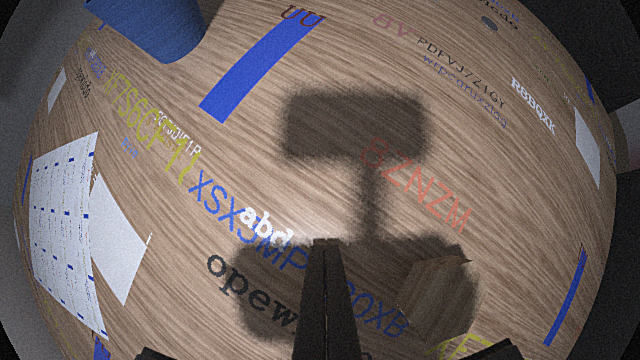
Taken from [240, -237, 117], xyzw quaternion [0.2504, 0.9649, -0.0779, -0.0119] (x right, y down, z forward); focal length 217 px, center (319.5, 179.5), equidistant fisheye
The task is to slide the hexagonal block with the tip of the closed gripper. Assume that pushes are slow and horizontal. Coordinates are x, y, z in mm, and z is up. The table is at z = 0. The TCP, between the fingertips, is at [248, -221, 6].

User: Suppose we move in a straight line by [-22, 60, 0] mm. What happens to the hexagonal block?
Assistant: It slides, and turns counterclockwise by about 30° (seen from above).

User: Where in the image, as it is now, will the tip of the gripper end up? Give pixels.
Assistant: [409, 313]

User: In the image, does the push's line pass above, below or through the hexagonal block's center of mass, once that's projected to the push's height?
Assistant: Below it
